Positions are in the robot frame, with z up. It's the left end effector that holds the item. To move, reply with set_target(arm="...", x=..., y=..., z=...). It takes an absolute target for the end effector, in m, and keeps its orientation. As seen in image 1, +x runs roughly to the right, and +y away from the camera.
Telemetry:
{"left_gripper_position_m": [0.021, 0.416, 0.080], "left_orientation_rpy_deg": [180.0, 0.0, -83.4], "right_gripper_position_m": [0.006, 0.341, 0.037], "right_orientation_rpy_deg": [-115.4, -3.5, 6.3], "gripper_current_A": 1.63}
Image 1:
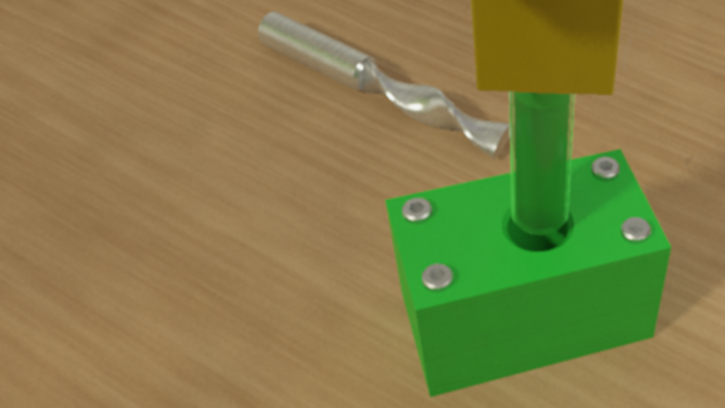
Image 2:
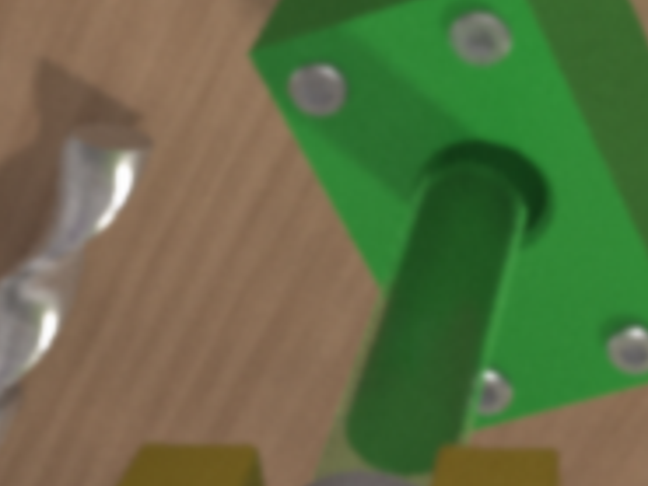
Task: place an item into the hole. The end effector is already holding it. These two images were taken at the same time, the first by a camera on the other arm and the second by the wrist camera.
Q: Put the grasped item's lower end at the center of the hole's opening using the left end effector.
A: set_target(arm="left", x=0.021, y=0.415, z=0.078)

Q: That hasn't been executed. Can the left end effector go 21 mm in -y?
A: set_target(arm="left", x=0.021, y=0.395, z=0.080)
